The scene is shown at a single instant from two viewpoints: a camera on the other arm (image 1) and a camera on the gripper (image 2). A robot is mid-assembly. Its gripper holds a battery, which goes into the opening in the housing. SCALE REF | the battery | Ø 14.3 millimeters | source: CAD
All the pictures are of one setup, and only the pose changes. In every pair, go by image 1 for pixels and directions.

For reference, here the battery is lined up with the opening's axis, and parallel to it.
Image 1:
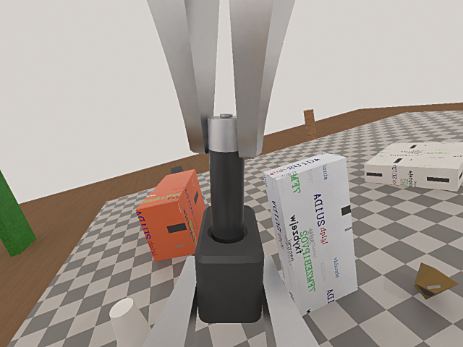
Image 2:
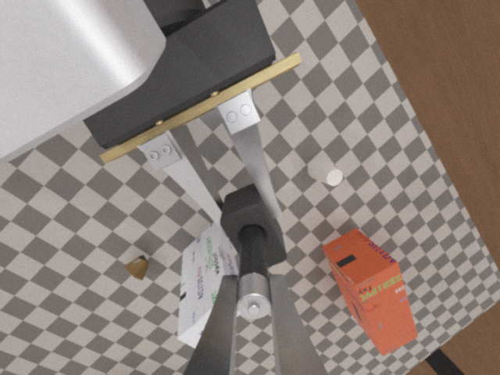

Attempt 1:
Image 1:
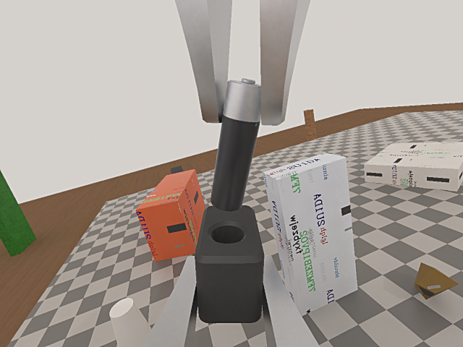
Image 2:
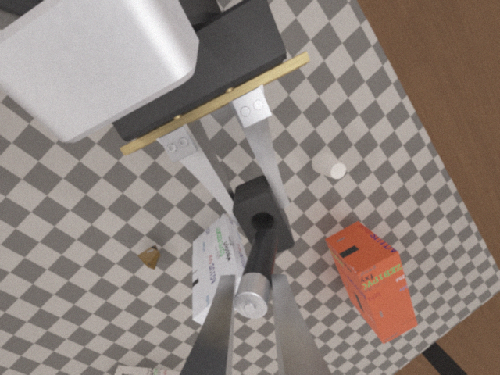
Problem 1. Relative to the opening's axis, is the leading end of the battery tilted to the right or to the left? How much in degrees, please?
9 deg left

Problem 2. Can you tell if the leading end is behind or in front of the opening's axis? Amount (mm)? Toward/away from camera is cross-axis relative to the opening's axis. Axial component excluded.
2.6 mm behind
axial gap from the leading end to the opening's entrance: 13.0 mm

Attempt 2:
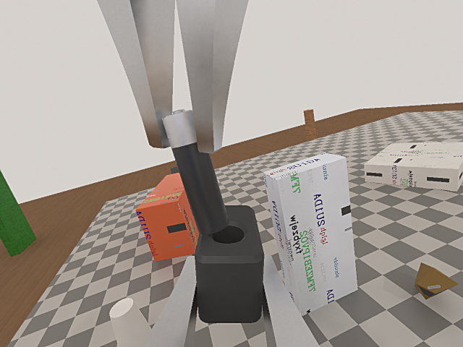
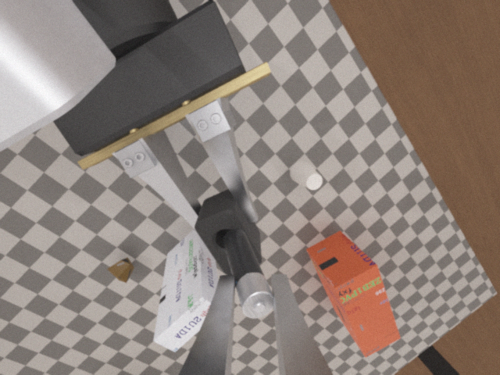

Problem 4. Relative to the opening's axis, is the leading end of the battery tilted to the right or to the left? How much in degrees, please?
14 deg right

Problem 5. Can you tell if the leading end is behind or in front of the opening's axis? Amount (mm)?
0.6 mm in front
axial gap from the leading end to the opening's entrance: 3.0 mm

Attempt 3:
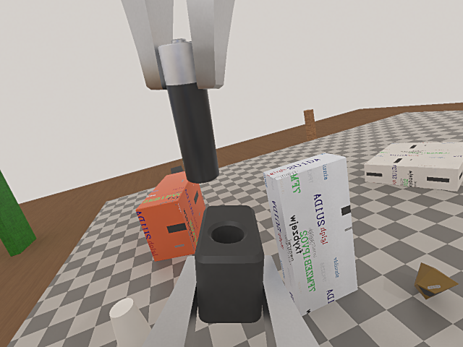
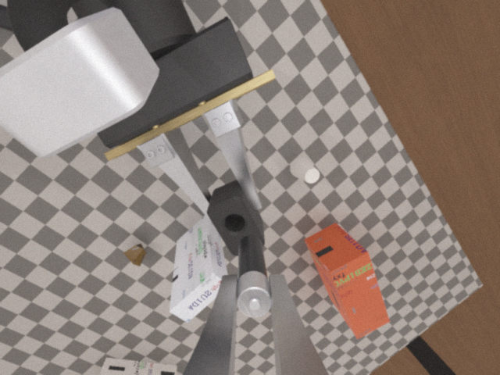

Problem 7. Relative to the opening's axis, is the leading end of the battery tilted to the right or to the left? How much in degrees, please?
6 deg right

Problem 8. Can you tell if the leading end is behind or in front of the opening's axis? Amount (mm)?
4.5 mm behind
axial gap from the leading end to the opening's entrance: 25.2 mm

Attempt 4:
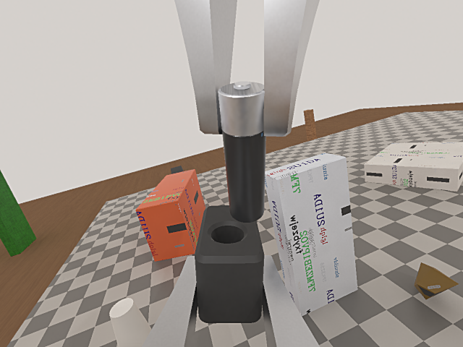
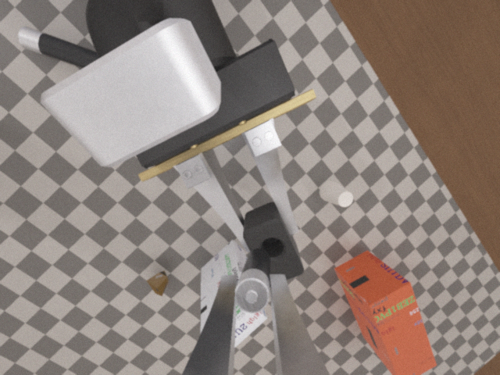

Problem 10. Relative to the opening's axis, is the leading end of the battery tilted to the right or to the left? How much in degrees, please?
3 deg right

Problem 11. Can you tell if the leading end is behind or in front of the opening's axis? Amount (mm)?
3.3 mm in front
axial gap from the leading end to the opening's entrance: 12.3 mm

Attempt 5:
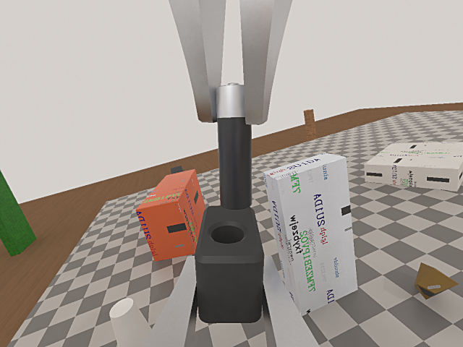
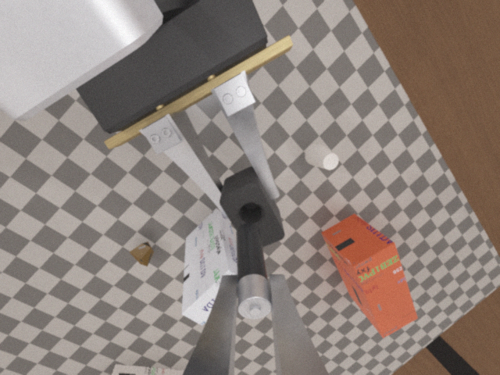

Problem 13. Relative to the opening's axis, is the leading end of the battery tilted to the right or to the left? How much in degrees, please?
1 deg right

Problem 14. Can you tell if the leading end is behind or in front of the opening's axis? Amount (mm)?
3.9 mm behind
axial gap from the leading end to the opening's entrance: 11.4 mm
